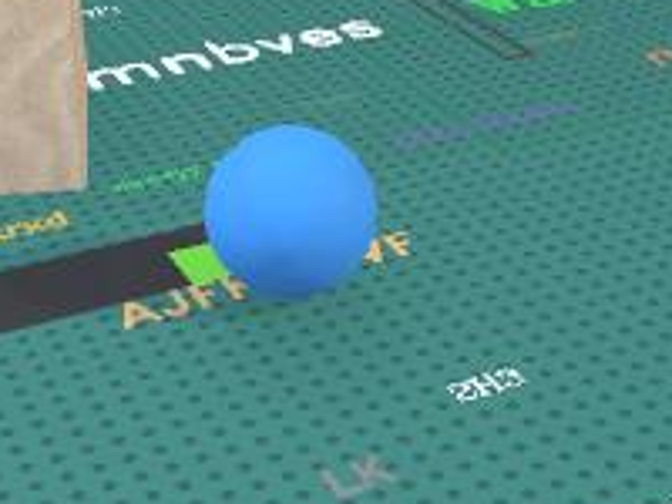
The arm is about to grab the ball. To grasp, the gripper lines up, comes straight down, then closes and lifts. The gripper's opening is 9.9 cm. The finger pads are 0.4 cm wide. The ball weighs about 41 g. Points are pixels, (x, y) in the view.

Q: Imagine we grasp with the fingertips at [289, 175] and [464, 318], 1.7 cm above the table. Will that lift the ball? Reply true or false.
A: false
